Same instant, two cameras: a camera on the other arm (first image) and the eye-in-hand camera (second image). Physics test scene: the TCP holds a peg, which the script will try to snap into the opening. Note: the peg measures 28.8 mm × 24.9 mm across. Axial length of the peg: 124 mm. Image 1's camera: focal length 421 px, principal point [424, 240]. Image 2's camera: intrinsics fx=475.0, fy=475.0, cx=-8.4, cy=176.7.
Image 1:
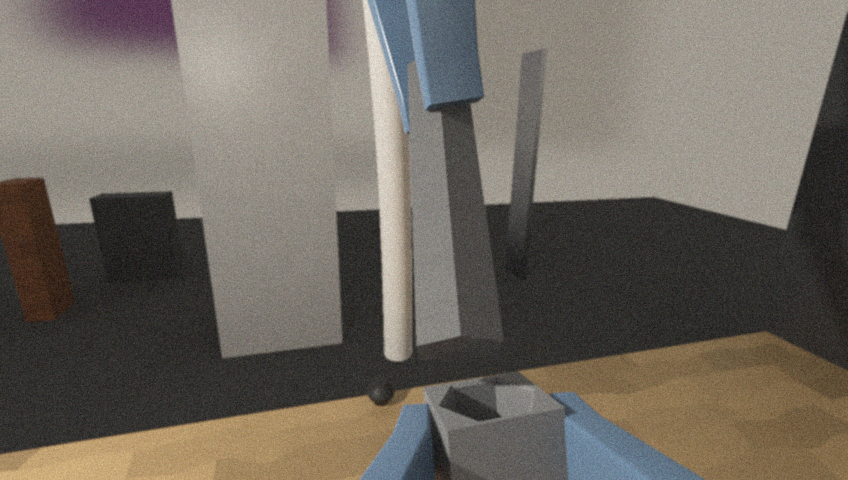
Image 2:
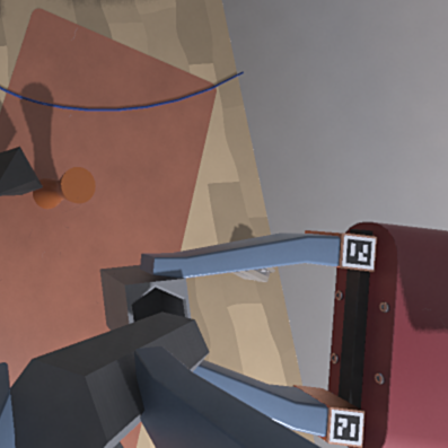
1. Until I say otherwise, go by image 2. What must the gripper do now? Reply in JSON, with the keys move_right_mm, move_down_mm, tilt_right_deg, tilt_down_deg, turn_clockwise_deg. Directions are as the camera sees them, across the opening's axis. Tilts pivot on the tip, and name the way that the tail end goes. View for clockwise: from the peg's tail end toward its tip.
{"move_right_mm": -1.6, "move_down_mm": -7.9, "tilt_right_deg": 33, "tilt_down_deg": 5, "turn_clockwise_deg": 16}
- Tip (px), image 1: [459, 350]
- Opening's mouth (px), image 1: [487, 396]
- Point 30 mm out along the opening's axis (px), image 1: [480, 300]
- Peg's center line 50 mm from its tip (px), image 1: [447, 212]
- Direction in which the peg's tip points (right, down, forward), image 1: [0.04, 0.86, -0.50]
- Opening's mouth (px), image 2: [159, 317]
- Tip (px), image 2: [175, 343]
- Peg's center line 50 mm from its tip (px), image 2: [142, 363]
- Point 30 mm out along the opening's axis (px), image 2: [183, 333]
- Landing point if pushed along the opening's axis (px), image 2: [163, 333]
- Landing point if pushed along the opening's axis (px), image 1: [463, 402]
